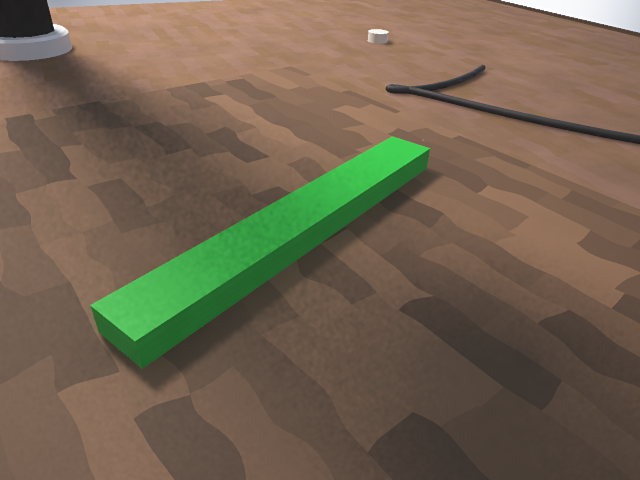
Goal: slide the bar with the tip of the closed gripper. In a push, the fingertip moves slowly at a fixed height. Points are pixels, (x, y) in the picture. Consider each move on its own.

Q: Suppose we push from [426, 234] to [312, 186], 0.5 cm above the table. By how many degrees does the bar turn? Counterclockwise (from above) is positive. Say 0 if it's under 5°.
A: 25

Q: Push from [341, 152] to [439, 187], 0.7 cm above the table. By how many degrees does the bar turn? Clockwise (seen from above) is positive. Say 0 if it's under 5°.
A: 25

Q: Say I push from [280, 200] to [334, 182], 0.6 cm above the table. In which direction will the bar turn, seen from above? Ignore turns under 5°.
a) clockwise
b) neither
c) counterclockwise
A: b
